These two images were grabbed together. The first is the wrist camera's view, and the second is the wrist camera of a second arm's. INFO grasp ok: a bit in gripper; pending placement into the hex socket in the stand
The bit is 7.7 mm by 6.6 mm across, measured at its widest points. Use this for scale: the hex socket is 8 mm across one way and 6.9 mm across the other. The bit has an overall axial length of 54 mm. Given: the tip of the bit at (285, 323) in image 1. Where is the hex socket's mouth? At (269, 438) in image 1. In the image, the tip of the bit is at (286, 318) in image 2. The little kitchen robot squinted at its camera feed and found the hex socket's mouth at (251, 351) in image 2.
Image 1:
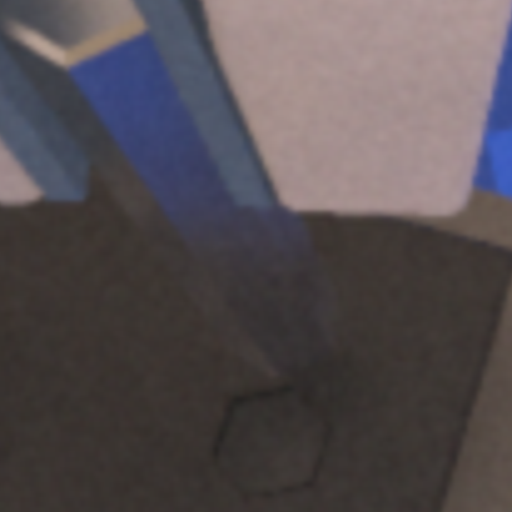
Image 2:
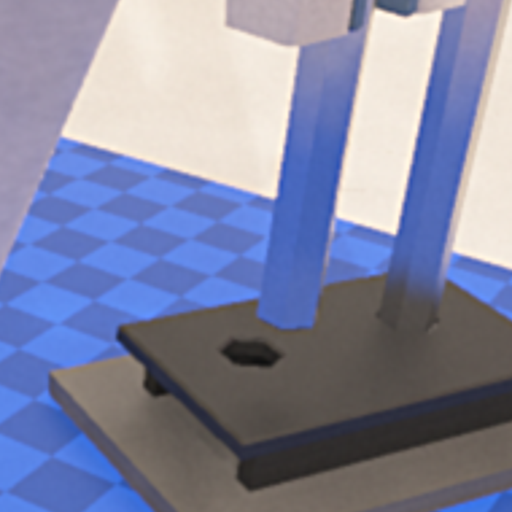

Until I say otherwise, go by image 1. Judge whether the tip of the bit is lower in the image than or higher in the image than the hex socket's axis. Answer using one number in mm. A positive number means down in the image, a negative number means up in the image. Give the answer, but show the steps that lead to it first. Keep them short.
Leading end at (285, 323), hex socket at (269, 438)
Gap along the axis ≈ 7.8 mm
Pushed straight in, it lands at (301, 352)
Its miss has a component of 87.2 px up in the image
Scale that way ≈ 14.5 px/mm
Offset = 87.2 / 14.5 = 6.0 mm
Answer: -6.0

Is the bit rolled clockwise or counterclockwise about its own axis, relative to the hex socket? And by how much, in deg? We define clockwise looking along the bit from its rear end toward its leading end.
counterclockwise, 15°

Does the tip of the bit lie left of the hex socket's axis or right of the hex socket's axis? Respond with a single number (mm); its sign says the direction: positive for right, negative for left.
+1.7

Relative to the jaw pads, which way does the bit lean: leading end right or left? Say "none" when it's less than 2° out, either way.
none
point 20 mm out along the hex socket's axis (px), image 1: (217, 370)
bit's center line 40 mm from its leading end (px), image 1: (150, 99)
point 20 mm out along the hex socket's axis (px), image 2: (273, 200)
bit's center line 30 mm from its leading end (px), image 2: (330, 63)
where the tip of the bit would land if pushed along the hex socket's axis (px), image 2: (277, 375)

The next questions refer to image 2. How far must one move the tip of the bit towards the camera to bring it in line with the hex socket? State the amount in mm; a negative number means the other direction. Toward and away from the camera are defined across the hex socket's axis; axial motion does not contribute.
-5.1

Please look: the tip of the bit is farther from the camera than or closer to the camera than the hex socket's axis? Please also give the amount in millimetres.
closer, 5.1 mm

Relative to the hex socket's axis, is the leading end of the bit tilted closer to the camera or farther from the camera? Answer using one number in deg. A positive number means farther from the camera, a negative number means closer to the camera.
0
